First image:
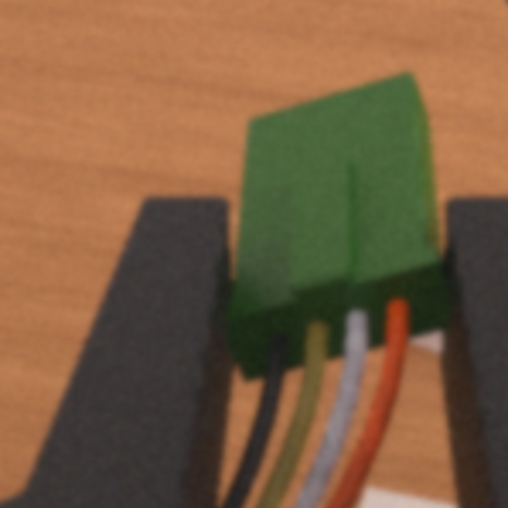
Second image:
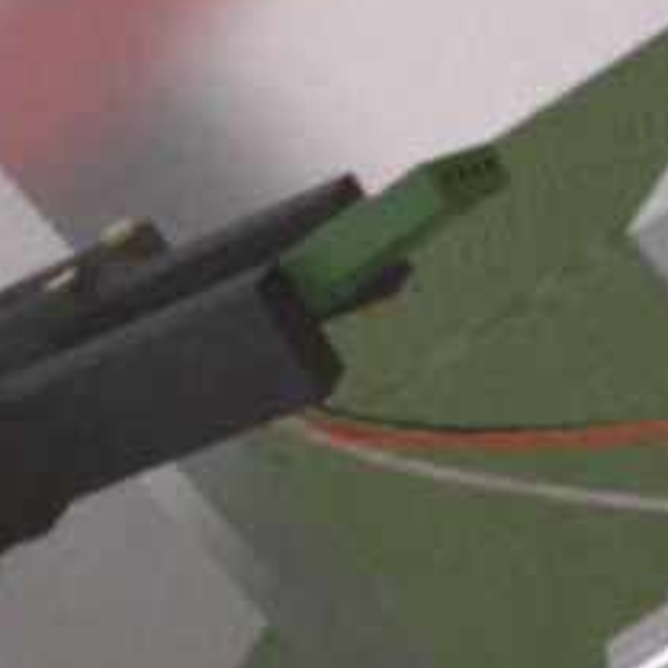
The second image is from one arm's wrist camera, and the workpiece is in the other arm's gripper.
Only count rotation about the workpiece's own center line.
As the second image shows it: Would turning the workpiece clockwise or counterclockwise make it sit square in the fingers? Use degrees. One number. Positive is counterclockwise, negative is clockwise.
19
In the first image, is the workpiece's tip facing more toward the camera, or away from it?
away
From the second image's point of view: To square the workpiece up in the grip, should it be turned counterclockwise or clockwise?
counterclockwise
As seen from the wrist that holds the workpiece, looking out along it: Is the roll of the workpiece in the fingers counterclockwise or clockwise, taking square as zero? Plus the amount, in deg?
counterclockwise, 19 degrees
